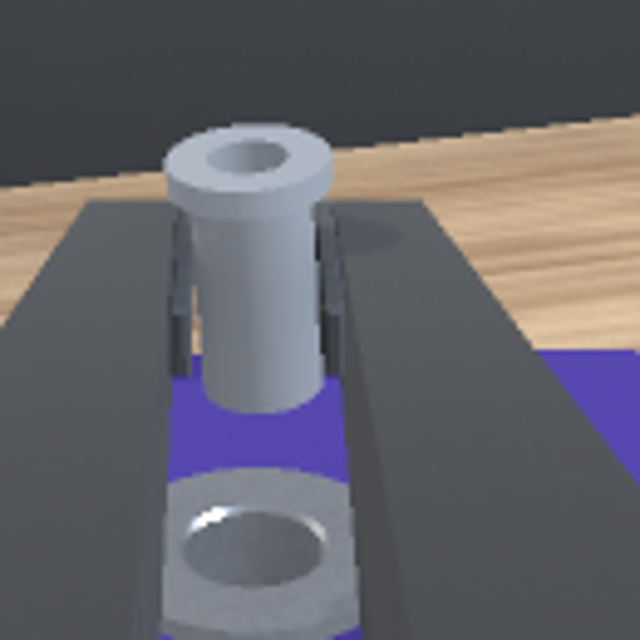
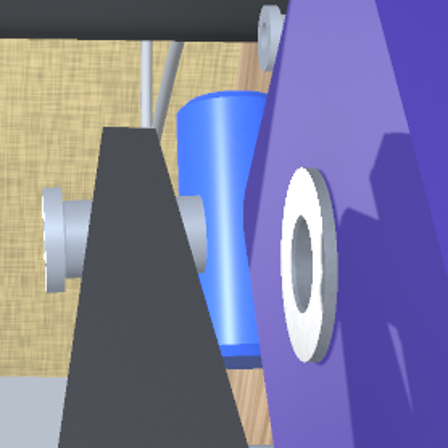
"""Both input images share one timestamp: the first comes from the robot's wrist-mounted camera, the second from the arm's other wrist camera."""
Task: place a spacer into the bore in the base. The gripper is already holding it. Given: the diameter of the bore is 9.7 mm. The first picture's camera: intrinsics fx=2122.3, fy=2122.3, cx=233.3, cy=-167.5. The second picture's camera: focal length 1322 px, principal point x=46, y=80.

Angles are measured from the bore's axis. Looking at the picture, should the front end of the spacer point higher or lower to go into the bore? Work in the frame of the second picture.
lower

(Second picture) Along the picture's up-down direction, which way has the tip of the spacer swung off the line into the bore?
Upward

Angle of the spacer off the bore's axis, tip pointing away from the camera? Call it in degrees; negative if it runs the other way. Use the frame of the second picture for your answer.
-1

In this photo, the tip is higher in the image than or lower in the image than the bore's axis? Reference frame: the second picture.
Higher

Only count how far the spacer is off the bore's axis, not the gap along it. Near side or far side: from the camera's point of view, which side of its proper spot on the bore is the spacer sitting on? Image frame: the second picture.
Far side

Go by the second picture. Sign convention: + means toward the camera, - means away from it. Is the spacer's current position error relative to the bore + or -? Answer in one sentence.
The error is -.
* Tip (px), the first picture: x=263, y=382
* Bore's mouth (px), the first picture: x=253, y=544
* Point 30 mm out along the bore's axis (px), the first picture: x=246, y=138
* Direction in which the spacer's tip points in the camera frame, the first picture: [0.06, 0.97, 0.25]
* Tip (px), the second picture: x=201, y=234
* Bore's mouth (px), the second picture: x=301, y=264
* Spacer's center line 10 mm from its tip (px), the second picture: x=109, y=237
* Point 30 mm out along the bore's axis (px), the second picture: x=22, y=261
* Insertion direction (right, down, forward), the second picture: [1.00, 0.02, 0.03]
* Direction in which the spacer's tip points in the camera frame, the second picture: [1.00, -0.04, 0.02]
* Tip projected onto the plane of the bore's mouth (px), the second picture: x=298, y=235
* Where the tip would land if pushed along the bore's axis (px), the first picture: x=265, y=519

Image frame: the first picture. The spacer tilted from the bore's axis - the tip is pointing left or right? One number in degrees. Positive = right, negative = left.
3

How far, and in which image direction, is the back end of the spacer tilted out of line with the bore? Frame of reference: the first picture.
3° to the left
